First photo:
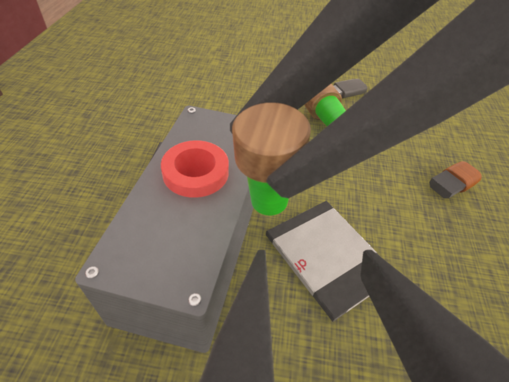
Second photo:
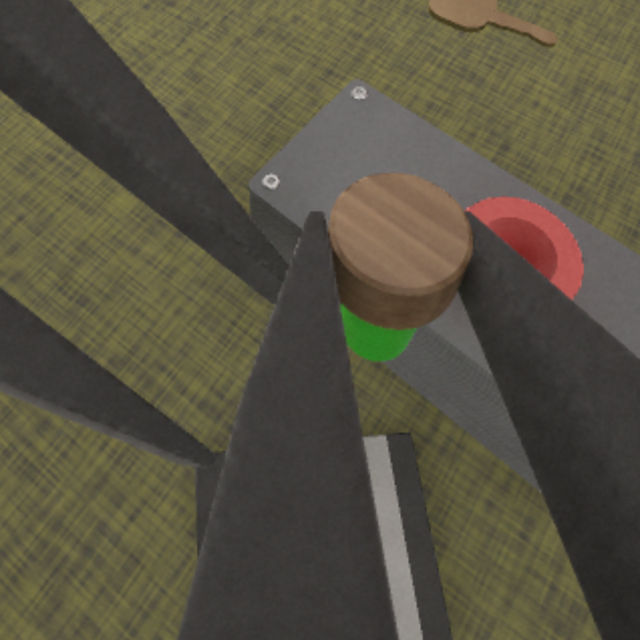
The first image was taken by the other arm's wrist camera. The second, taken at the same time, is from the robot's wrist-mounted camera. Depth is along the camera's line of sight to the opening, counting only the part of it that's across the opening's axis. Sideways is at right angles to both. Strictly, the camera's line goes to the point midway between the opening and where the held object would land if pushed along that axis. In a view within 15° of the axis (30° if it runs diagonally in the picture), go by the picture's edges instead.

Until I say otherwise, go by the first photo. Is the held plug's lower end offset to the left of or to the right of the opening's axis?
right
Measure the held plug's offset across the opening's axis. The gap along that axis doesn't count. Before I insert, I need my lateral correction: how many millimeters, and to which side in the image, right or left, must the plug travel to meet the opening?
36.2 mm, left
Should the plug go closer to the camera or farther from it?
Farther
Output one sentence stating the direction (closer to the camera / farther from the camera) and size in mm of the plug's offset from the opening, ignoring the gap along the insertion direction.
The plug is 26.6 mm closer to the camera.
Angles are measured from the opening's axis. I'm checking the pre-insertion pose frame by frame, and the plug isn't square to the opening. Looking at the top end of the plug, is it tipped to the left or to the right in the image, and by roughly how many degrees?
To the left, about 5°
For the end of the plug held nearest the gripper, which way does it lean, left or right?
left
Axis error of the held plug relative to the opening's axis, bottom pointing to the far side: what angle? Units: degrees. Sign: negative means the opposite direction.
2
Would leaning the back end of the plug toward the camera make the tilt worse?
Yes
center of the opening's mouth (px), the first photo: (195, 162)
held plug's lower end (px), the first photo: (269, 200)
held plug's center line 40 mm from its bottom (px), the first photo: (271, 135)
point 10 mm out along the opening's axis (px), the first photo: (193, 147)
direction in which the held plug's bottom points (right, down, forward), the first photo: [0.02, 0.62, 0.78]
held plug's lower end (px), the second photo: (375, 327)
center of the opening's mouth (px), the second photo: (517, 252)
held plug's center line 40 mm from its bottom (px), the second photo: (397, 239)
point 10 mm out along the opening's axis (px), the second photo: (528, 235)
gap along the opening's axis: 3.0 mm
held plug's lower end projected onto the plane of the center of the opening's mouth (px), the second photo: (374, 331)
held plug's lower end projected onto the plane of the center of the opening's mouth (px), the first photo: (268, 204)
